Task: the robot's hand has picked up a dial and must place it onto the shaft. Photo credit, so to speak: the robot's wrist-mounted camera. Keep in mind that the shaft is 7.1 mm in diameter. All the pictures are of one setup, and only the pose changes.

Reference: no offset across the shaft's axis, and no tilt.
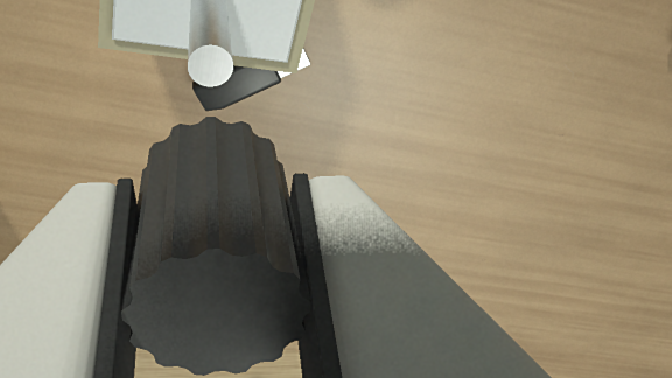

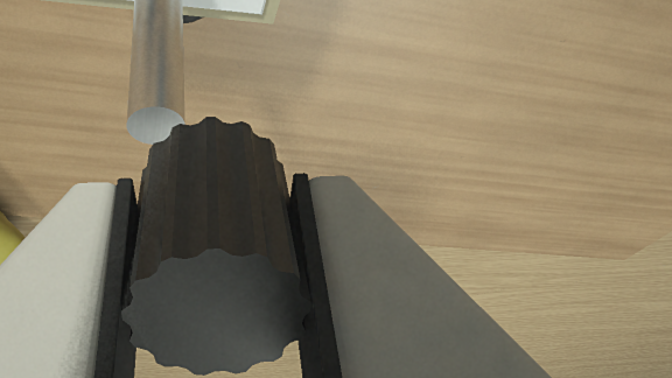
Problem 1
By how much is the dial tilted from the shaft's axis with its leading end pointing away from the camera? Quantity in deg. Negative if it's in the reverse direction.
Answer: 17.5

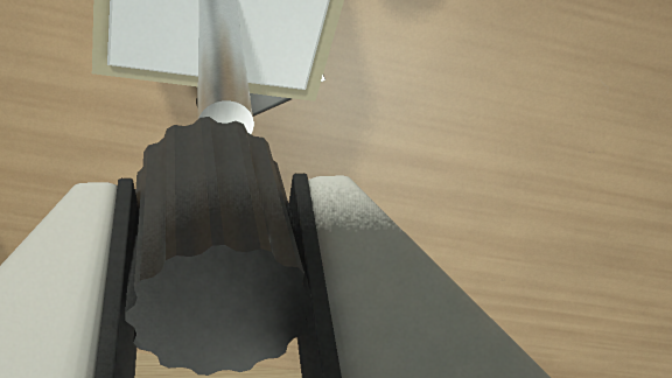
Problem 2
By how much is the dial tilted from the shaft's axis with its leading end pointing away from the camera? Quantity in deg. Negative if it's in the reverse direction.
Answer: 2.0

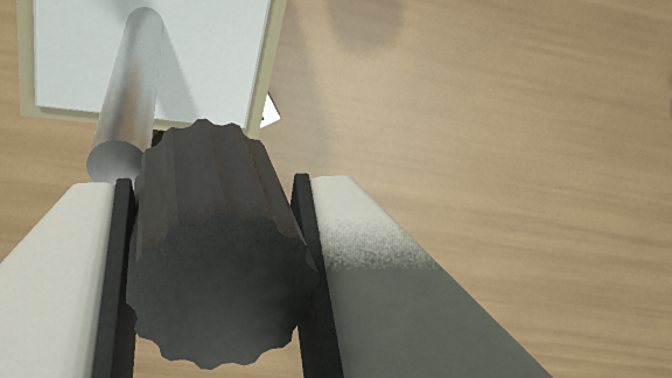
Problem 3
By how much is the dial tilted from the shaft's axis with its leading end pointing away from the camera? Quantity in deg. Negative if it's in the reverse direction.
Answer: 6.6
